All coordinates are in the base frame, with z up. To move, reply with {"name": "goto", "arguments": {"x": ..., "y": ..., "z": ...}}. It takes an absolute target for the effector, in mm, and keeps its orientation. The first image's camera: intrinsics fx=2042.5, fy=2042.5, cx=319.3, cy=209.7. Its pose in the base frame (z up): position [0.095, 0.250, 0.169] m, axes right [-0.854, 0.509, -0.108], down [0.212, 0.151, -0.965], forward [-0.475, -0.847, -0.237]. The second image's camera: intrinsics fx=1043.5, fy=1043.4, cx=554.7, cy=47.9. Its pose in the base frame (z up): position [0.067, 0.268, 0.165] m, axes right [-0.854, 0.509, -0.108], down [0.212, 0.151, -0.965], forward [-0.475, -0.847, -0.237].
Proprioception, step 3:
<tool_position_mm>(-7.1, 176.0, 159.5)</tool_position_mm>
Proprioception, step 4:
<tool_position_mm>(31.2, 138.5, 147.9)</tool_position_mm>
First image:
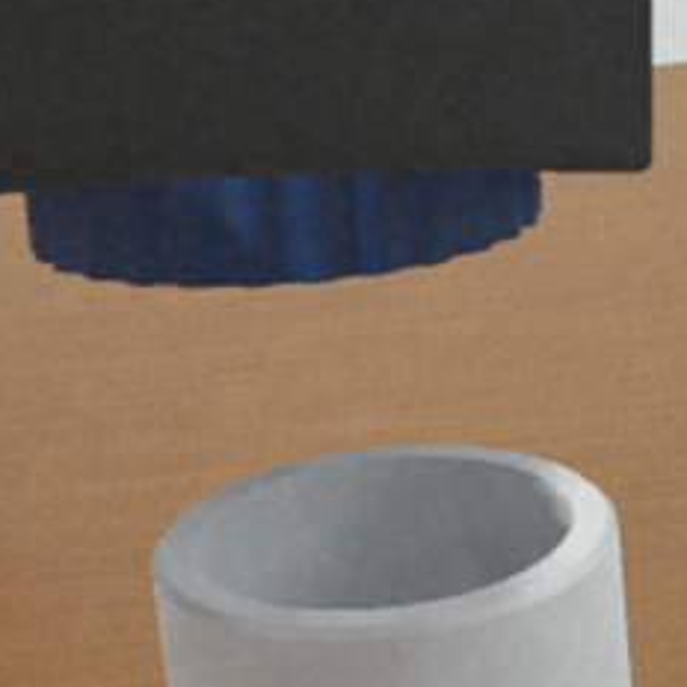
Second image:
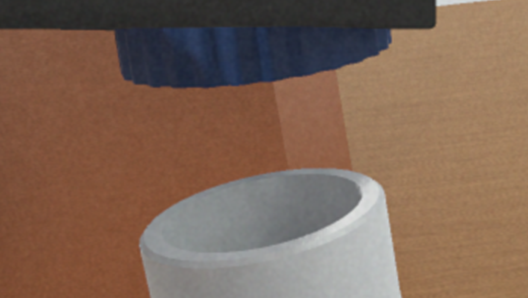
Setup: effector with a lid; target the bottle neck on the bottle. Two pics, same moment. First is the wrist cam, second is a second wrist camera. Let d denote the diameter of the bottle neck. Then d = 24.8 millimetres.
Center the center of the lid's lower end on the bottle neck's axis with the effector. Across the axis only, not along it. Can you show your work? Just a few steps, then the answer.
Now at (31.2, 138.5, 147.9)
Move by (7.2, 20.2, 0.0)
x: 31.2 + 7.2 = 38.4
y: 138.5 + 20.2 = 158.7
z: 147.9 + 0.0 = 147.9
Answer: {"name": "goto", "arguments": {"x": 38.4, "y": 158.7, "z": 147.9}}
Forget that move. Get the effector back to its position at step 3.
{"name": "goto", "arguments": {"x": -7.1, "y": 176.0, "z": 159.5}}
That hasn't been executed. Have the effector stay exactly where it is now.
{"name": "goto", "arguments": {"x": 31.2, "y": 138.5, "z": 147.9}}
